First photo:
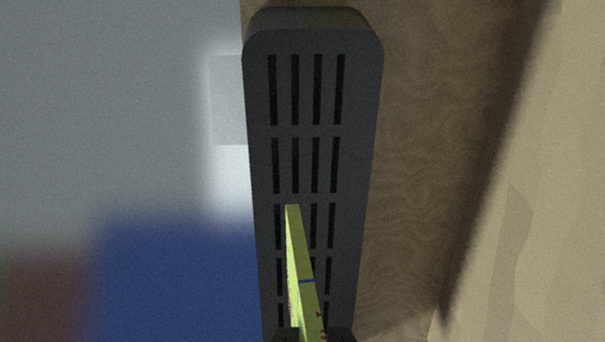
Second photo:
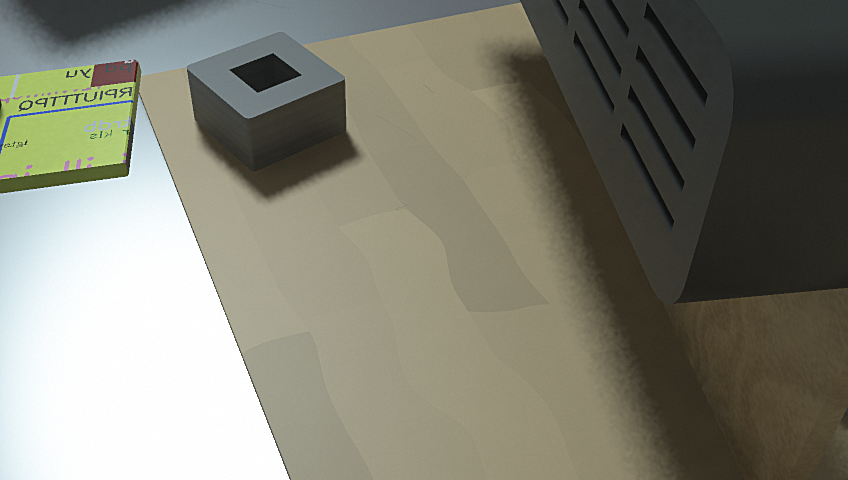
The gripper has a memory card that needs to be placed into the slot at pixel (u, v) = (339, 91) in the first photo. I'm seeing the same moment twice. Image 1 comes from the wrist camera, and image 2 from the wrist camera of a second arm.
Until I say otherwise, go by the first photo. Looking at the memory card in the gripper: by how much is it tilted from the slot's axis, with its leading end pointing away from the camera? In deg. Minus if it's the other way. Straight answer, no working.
-1.1
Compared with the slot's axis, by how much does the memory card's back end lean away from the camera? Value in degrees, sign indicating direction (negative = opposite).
1.1
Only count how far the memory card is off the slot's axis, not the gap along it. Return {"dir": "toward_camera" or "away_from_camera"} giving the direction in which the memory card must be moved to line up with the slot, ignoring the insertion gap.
{"dir": "away_from_camera"}
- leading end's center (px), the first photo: (292, 256)
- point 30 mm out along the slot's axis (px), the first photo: (352, 136)
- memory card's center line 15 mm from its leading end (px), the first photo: (304, 331)
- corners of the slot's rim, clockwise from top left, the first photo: (337, 53), (345, 53), (341, 124), (333, 124)
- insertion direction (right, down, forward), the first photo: [-0.05, -0.56, 0.83]
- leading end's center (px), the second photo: (133, 113)
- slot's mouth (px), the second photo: (645, 175)
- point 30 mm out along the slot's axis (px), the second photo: (452, 189)
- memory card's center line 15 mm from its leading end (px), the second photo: (17, 129)
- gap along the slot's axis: 0.0733 m
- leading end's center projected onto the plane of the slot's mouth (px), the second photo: (667, 81)
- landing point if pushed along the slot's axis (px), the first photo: (286, 91)
